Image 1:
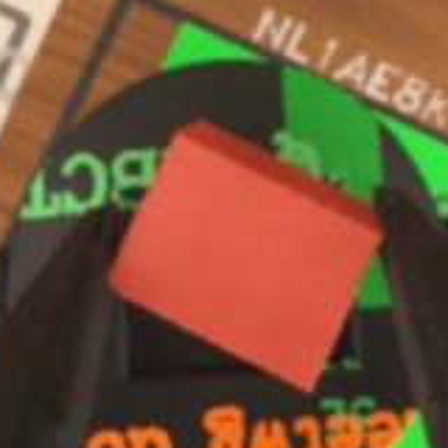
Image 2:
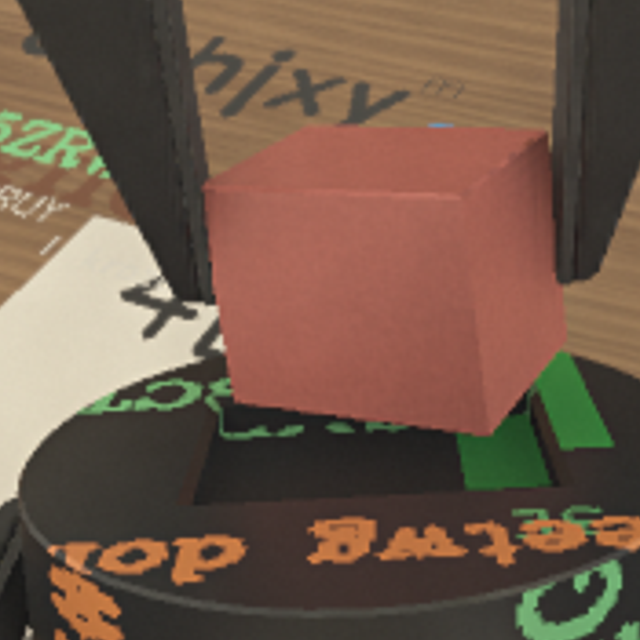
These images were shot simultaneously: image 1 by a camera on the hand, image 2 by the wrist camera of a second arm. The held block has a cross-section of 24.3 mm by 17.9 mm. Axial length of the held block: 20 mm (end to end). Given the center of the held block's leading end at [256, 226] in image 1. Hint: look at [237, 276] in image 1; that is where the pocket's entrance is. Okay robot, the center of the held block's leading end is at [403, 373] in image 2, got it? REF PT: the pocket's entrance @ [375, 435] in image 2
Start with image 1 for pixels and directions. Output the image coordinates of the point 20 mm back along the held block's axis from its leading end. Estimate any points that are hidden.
[242, 259]
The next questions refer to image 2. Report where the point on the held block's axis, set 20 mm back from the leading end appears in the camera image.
[374, 160]
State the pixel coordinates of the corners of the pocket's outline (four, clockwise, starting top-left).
[220, 397], [526, 382], [562, 481], [188, 500]
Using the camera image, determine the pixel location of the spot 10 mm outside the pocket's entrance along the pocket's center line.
[369, 322]
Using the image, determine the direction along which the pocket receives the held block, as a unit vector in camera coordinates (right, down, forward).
[0.04, 0.98, 0.18]
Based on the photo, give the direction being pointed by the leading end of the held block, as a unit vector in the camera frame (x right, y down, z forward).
[0.12, 0.95, 0.29]
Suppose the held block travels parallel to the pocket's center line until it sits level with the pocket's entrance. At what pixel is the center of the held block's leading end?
[405, 408]
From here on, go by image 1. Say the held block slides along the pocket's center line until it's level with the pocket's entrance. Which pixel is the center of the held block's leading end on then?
[256, 225]
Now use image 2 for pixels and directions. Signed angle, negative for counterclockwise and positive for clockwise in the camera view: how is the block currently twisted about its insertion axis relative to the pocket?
29.2°
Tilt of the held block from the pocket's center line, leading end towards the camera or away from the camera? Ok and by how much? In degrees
Away, 6.3°
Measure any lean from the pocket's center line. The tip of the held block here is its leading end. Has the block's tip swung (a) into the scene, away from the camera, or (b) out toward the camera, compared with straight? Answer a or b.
a
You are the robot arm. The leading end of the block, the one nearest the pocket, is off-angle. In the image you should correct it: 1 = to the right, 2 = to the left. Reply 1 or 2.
2
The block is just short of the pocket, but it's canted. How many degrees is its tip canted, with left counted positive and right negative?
-5.0°
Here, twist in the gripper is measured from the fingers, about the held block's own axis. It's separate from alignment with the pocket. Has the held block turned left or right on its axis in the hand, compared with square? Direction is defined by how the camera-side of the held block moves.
Left
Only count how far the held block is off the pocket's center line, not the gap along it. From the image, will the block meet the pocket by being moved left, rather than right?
Yes
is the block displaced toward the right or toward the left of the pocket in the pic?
toward the right
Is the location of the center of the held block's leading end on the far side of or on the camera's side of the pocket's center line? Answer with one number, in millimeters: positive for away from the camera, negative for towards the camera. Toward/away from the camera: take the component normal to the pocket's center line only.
6.1
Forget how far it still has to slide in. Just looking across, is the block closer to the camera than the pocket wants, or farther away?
farther away
